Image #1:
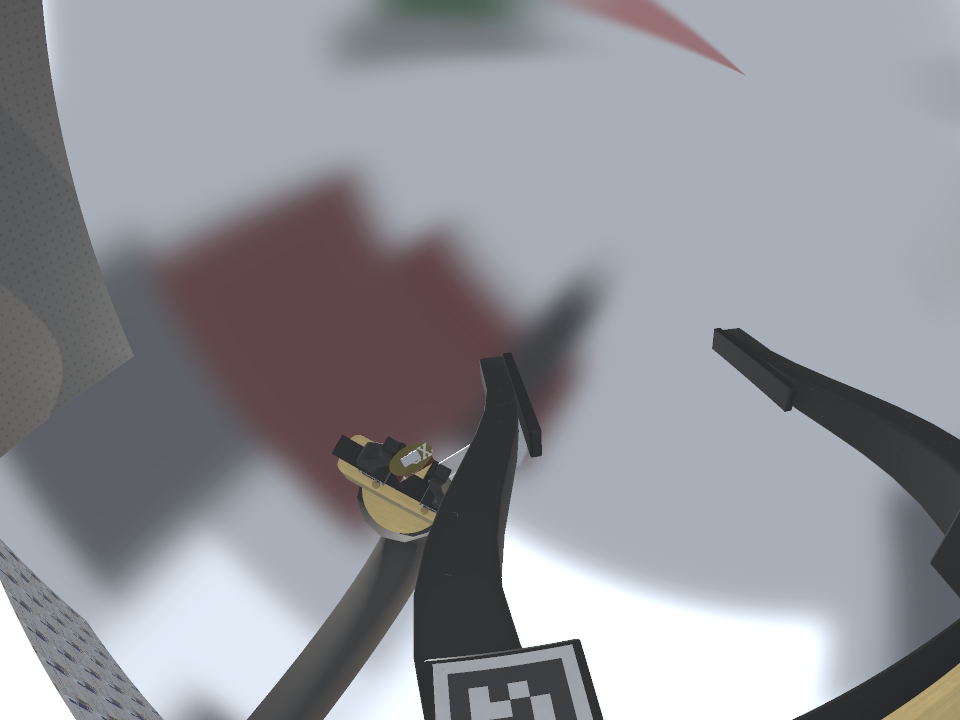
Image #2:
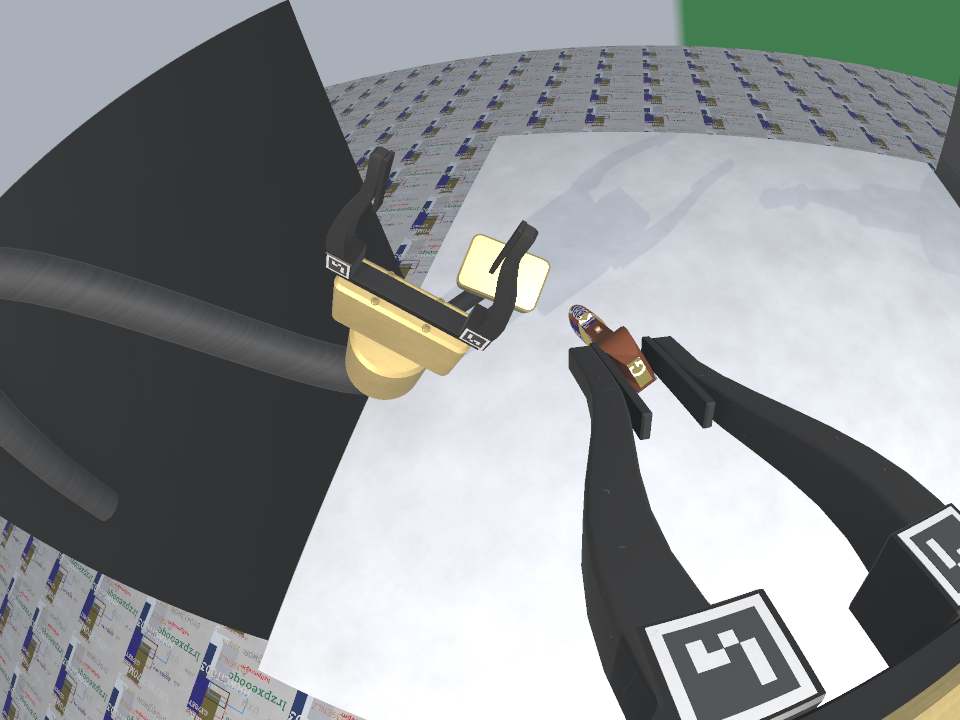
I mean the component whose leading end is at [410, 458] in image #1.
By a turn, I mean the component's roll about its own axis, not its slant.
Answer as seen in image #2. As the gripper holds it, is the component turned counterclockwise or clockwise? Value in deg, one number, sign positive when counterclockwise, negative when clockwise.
31
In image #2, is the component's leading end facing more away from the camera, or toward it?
Away
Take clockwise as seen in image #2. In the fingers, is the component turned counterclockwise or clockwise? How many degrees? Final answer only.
Counterclockwise, 31 deg
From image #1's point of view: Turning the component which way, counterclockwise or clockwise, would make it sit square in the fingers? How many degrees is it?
Counterclockwise, 31 deg
